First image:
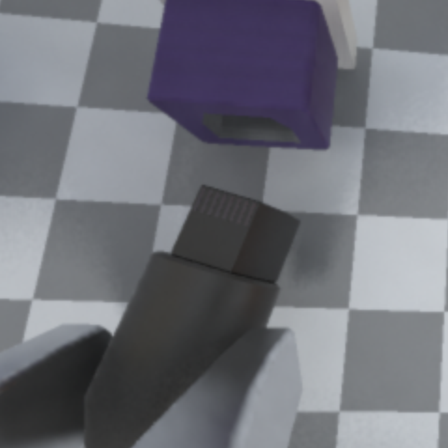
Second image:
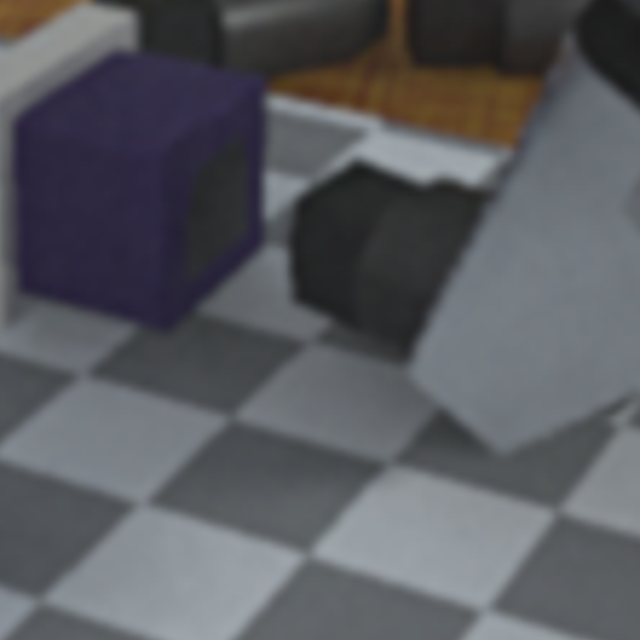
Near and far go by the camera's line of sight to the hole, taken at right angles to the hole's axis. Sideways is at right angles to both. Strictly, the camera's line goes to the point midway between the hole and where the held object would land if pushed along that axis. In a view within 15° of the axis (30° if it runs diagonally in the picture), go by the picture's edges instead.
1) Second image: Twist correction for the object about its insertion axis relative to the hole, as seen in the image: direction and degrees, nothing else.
clockwise 8°
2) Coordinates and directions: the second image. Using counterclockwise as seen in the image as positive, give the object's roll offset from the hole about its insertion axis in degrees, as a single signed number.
8
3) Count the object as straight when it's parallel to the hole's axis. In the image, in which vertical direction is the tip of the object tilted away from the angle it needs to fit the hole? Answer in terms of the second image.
Up
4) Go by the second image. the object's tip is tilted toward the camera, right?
no
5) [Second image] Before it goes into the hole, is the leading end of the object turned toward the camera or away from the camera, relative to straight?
away
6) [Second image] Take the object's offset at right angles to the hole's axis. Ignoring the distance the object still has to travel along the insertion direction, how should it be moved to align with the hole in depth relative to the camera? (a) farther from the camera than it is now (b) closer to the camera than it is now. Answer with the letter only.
b
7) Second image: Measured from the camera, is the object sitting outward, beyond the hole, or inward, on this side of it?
Outward
